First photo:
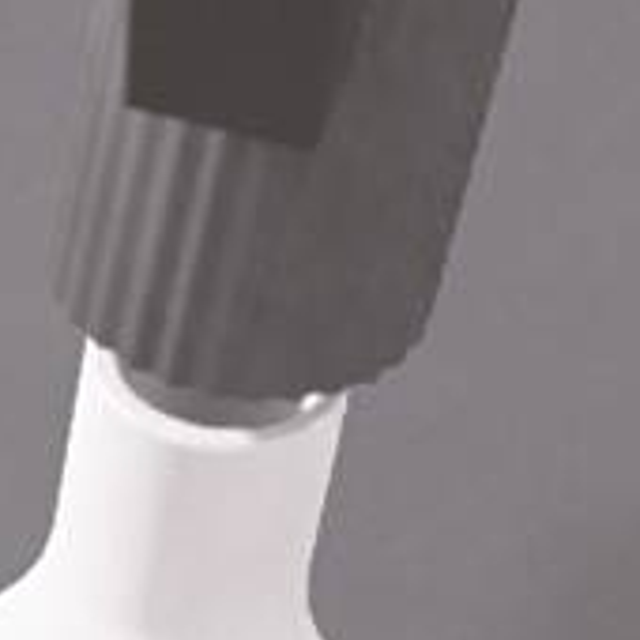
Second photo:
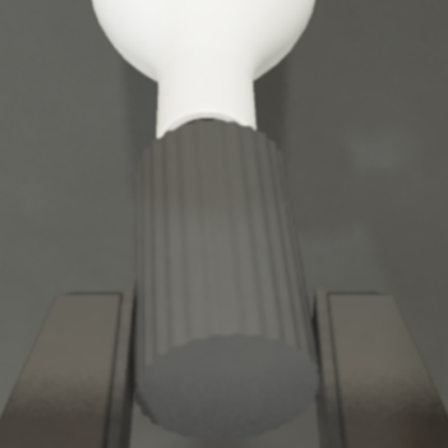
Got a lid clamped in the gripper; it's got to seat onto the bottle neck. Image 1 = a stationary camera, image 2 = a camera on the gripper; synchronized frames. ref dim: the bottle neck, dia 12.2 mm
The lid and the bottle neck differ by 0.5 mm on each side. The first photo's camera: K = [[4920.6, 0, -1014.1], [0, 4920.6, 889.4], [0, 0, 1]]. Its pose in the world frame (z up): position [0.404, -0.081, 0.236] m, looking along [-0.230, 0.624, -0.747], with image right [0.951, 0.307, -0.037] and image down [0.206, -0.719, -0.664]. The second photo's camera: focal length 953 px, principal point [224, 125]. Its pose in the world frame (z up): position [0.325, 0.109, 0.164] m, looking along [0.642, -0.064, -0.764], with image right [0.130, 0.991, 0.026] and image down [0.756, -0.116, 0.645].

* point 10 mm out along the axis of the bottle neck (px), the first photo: [252, 194]
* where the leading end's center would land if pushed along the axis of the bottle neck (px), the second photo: [209, 149]
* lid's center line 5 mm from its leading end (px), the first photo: [257, 192]

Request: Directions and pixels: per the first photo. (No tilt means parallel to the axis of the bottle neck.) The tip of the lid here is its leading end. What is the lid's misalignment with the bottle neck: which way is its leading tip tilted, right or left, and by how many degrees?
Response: Left, 2 degrees
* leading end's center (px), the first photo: [237, 277]
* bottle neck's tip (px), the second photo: [206, 149]
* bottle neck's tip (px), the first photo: [219, 358]
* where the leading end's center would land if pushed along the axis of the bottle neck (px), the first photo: [221, 354]
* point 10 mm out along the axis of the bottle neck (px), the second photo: [207, 207]
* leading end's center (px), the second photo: [210, 176]
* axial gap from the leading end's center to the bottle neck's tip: 5 mm
